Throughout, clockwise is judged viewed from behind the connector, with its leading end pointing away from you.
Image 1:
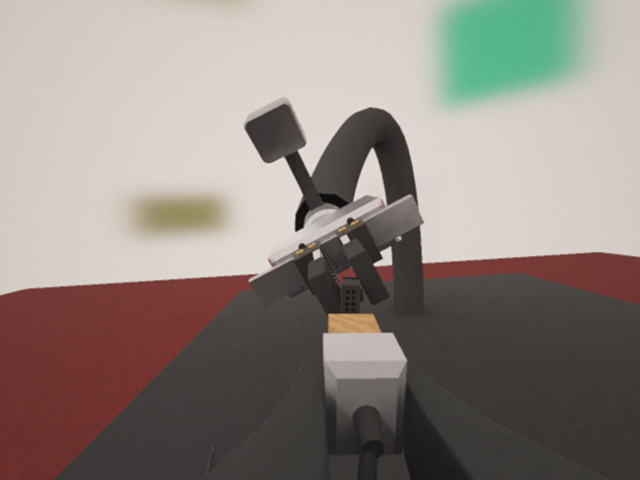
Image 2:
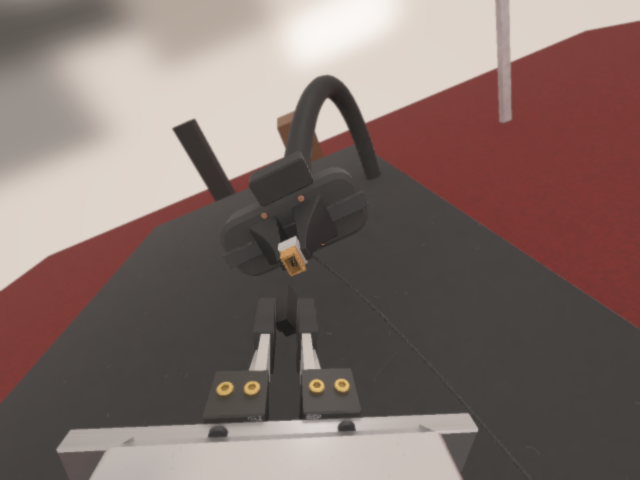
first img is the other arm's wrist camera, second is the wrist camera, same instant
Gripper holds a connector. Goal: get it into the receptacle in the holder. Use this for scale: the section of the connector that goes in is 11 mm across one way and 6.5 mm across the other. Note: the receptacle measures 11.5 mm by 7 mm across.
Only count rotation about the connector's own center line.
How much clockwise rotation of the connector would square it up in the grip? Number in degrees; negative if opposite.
30

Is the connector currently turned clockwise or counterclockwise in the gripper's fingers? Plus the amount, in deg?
30° counterclockwise
